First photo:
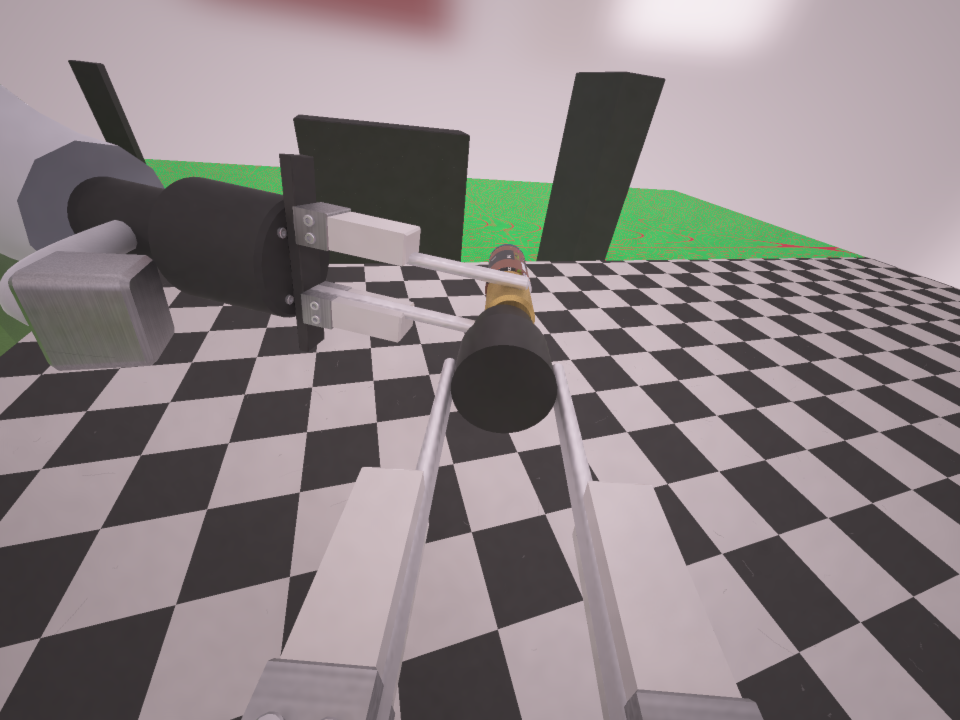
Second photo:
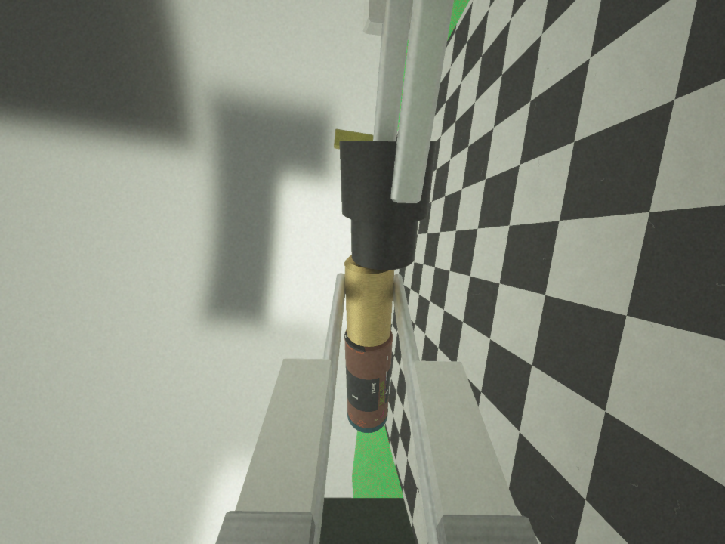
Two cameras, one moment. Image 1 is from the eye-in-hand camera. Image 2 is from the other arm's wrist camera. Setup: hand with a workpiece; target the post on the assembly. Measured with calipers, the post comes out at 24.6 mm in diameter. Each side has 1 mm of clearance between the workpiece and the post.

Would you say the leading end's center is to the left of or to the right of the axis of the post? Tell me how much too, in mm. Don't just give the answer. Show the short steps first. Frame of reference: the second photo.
Leading end at (382, 256), post at (369, 258)
Gap along the axis ≈ 1.9 mm
Pushed straight on, it lands at (382, 260)
Its miss has a component of 13.1 px right
Scale that way ≈ 2.07 px/mm
Offset = 13.1 / 2.07 = 6.3 mm
Answer: 6.3 mm right
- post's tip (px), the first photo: (509, 321)
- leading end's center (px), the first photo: (503, 333)
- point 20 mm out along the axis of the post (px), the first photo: (510, 339)
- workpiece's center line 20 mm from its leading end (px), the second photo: (384, 215)
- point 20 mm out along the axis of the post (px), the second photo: (370, 218)
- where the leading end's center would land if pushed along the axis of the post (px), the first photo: (503, 332)

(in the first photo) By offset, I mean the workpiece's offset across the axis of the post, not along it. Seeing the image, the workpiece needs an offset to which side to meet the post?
The right

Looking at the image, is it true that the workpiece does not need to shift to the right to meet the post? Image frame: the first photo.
No
